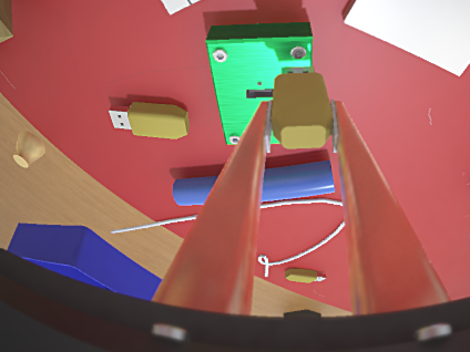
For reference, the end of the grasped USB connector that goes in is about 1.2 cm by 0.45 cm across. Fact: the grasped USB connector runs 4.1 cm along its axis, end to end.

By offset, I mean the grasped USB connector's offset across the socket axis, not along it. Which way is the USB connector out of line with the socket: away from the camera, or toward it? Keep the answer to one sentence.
It is out of line toward the camera.

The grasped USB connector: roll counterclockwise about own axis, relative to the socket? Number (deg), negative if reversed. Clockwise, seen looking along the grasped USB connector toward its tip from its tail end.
0

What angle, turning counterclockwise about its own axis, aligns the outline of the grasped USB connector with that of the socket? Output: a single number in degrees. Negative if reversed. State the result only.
0

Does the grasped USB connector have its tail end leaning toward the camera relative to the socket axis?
Yes

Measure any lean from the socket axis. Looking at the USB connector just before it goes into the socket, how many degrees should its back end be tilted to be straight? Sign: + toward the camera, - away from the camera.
-10°

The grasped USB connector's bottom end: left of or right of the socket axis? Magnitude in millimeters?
Right, 14.3 mm

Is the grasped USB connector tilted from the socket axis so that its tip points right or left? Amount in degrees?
Right, 1 degree
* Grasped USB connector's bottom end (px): x=297, y=71
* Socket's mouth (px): x=260, y=93
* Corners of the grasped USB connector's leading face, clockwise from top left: x=280, y=66, x=313, y=65, x=313, y=76, x=281, y=77
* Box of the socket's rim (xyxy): [245, 88, 275, 98]
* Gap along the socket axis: 5.8 mm
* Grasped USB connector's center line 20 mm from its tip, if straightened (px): x=300, y=107
